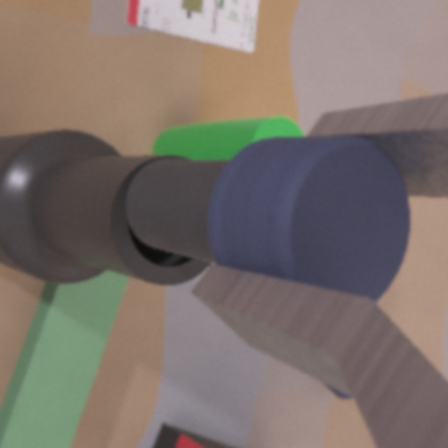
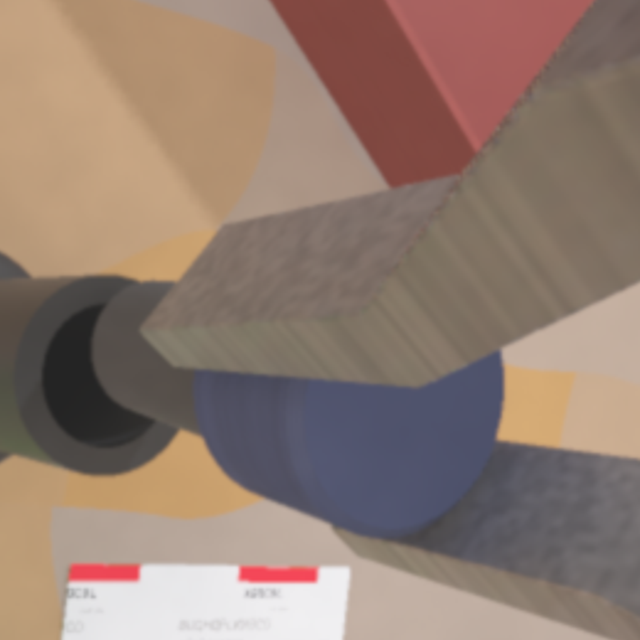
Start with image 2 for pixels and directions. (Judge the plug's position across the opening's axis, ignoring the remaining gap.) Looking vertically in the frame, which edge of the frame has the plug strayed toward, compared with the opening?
The top edge

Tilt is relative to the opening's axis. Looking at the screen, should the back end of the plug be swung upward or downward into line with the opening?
upward

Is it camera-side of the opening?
No.

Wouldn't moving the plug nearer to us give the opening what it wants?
Yes

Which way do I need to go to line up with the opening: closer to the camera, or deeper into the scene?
Closer to the camera.
